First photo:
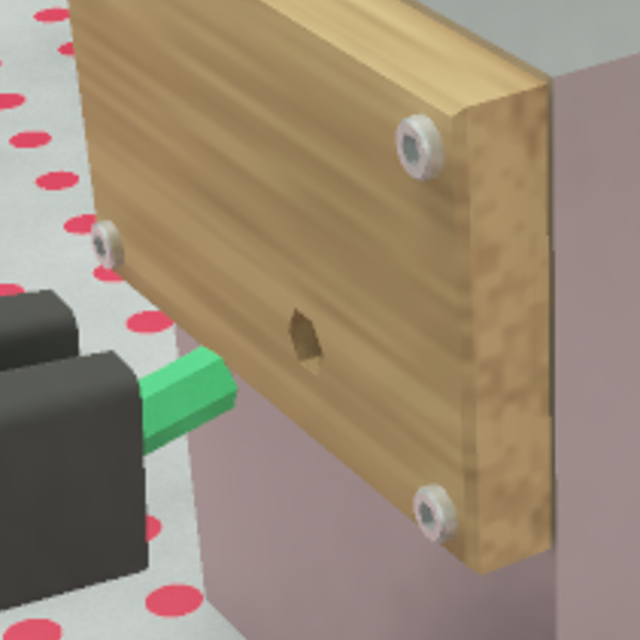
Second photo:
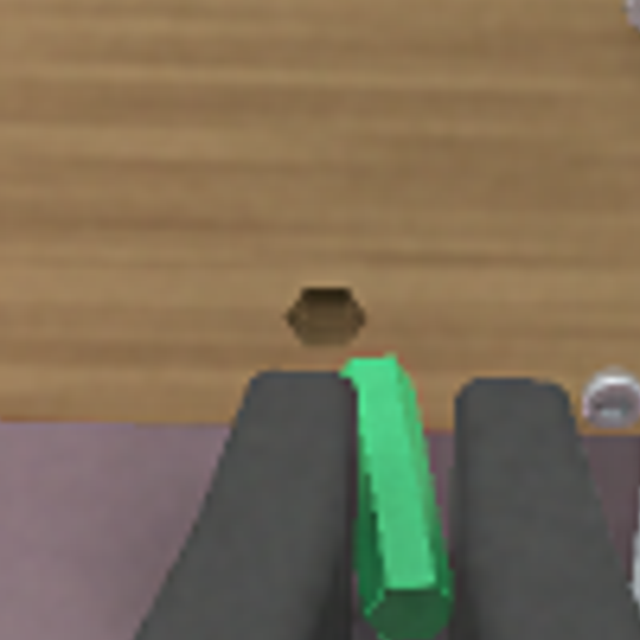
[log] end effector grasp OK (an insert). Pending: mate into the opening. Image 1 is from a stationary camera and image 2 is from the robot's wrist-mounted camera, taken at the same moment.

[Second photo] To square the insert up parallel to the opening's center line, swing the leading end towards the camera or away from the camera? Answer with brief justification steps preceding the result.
If it were straight, the insert would be seen about 35° from end-on
It's seen about 43° from end-on
Its rear end leans 43 - 35 = 8° away from the camera, so its leading end points towards the camera
Final answer: Away

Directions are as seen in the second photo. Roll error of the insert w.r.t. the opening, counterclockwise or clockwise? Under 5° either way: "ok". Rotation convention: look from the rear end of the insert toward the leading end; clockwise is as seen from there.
ok

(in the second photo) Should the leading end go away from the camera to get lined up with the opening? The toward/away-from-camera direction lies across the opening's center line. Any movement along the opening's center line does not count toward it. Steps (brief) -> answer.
The second photo: leading end at [370, 383], opening at [326, 318]
The first photo: leading end at [219, 376], opening at [305, 342]
Let g be the gap along the axis, d the offset away from the second photo's camera, and s the offset to the right in the second photo
s ≈ 3.8 mm
In the second photo it looks 5.7 mm out along the axis: 0.55 g + 0.84 d - 0.02 s = 5.7
In the first photo it looks 9.8 mm out along the axis: 0.91 g + 0.19 d - 0.36 s = 9.8
Solving: g = 12.6 mm, d = -1.3 mm
Final answer: Yes

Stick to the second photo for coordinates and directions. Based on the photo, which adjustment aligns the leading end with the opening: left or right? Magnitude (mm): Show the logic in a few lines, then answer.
Leading end at [370, 383], opening at [326, 318]
Gap along the axis ≈ 12.6 mm
Pushed straight in, it lands at [367, 304]
Its miss has a component of 41.6 px right
Scale that way ≈ 10.81 px/mm
Offset = 41.6 / 10.81 = 3.8 mm
Final answer: Left, 3.8 mm

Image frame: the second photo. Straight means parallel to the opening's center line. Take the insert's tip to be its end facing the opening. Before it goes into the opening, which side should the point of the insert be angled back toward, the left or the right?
It should be angled back toward the right.

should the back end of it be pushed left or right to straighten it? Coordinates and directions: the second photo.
left

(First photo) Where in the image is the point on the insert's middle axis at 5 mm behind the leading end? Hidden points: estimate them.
[180, 396]

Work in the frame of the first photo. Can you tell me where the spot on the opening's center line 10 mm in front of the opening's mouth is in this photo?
[225, 368]

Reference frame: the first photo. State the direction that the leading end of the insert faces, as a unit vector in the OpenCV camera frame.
[0.77, -0.50, 0.41]

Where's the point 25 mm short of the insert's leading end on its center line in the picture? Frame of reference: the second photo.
[409, 606]

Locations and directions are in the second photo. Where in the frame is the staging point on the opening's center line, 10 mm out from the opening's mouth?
[326, 380]

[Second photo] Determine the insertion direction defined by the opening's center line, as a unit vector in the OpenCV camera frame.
[0.00, -0.46, 0.89]

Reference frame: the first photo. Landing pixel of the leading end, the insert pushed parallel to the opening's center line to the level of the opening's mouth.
[322, 342]

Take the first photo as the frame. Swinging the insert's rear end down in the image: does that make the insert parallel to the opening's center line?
No

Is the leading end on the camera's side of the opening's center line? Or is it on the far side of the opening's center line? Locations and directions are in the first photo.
Camera's side

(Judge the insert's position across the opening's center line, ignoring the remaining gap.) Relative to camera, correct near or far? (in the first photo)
Far
